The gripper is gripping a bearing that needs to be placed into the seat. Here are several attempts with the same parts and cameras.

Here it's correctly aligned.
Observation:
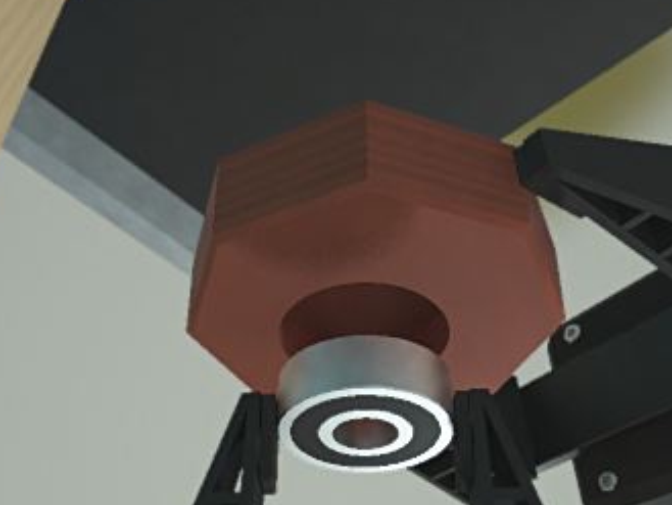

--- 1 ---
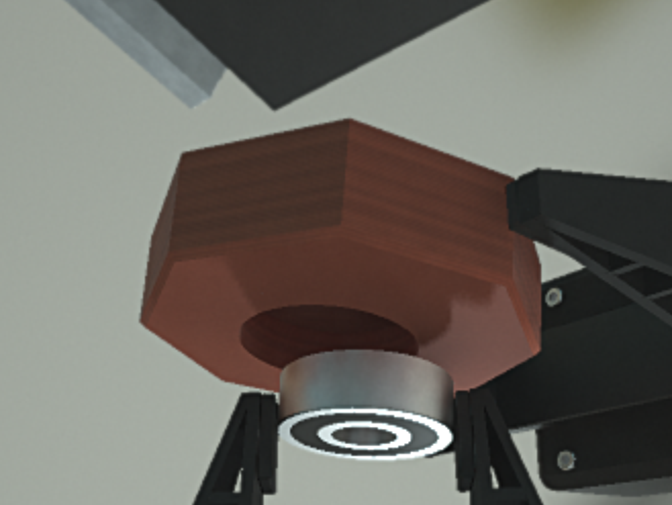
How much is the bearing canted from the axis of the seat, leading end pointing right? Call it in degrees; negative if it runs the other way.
-1.3
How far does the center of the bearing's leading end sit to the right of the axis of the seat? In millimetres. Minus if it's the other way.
6.6
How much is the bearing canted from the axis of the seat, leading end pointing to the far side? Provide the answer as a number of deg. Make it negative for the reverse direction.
-0.1
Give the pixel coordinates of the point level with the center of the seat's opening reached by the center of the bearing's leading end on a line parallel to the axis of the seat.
(368, 357)

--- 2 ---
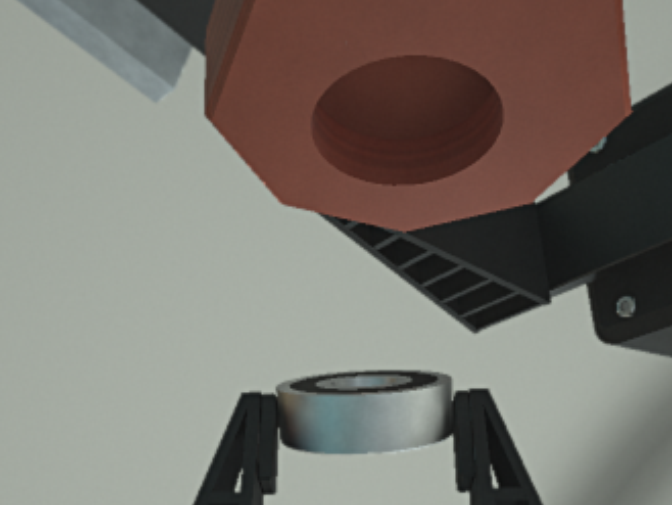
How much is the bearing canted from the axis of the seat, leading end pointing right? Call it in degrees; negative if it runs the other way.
-0.6
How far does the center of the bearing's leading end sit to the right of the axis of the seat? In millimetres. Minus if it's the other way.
-8.1
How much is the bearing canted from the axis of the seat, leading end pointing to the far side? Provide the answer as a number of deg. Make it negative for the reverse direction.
-28.6
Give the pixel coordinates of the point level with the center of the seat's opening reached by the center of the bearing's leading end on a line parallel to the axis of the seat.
(358, 195)

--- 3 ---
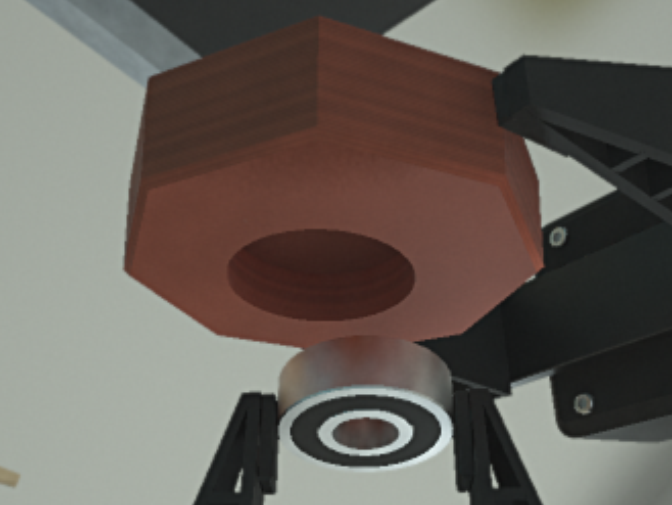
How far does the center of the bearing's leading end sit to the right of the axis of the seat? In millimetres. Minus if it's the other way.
7.1
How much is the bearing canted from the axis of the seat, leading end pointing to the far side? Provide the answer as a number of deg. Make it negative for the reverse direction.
11.5
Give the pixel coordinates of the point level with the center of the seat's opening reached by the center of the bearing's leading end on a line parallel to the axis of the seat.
(364, 314)

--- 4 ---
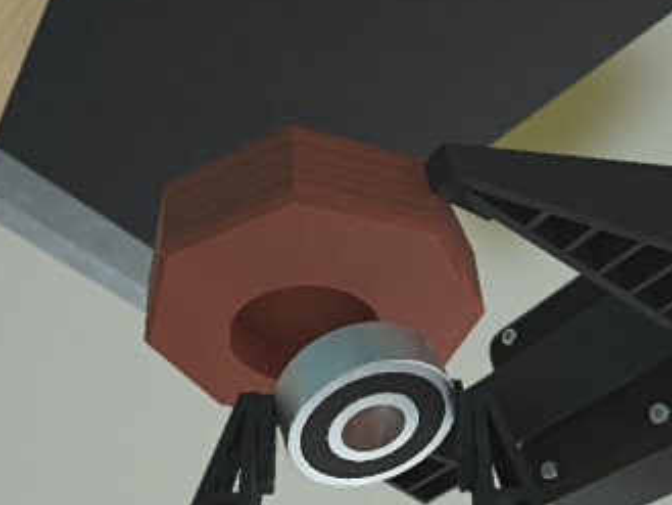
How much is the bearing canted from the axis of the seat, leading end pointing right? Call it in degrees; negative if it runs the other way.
-12.8
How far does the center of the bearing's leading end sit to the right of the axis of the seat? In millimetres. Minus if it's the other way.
8.5
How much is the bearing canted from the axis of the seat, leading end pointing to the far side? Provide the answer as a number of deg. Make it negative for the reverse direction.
9.9
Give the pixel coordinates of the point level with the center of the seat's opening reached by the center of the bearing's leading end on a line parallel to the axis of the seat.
(350, 298)

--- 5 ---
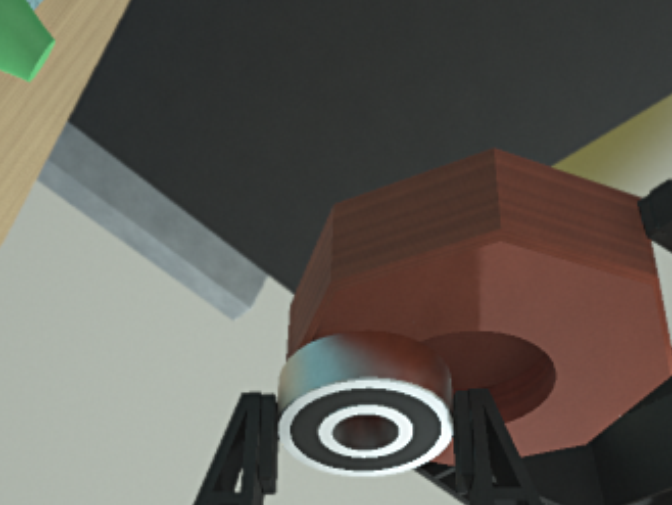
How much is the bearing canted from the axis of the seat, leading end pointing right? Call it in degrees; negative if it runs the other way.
-2.1
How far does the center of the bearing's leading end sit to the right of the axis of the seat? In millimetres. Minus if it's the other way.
-17.0
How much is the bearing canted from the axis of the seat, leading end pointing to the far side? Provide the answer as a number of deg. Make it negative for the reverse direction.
2.2
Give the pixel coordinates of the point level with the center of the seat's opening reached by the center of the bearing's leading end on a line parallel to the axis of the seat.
(364, 382)

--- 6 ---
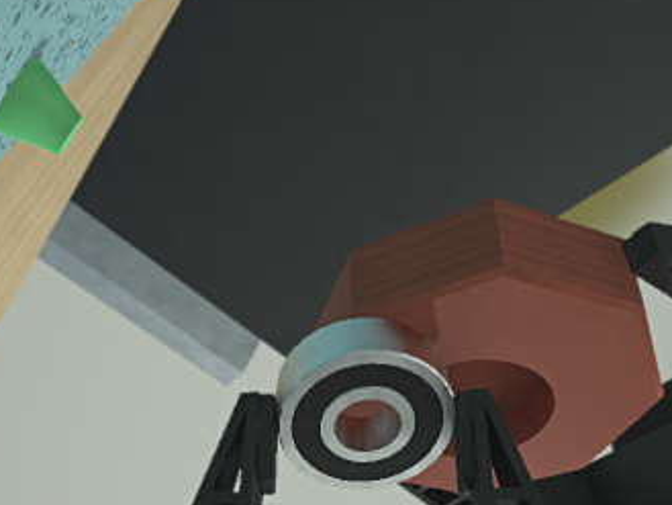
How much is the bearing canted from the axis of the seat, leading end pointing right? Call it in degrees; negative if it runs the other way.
-6.8
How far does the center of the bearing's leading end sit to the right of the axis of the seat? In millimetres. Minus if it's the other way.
-19.1
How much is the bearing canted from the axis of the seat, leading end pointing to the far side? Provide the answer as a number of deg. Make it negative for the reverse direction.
13.5
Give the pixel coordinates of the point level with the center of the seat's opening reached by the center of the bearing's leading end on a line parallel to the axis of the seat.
(361, 373)

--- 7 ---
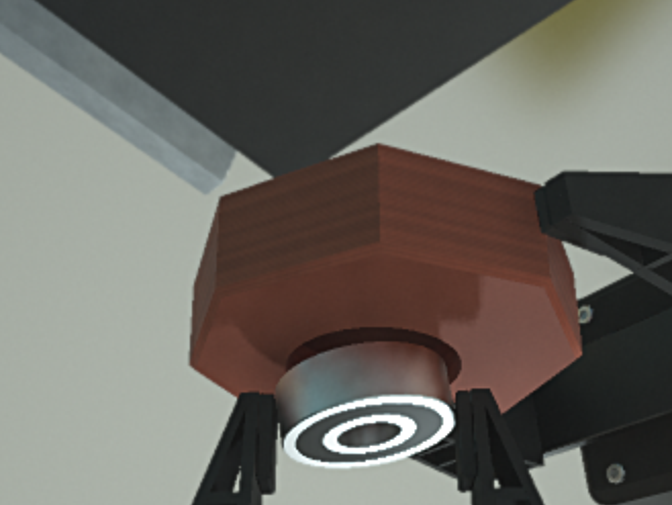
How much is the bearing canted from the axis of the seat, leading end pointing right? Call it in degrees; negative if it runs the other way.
-8.6
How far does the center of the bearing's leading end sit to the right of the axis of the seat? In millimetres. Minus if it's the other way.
-2.1
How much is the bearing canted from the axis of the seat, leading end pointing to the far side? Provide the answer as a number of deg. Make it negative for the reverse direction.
0.5
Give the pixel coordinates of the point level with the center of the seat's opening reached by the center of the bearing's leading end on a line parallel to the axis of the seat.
(360, 372)
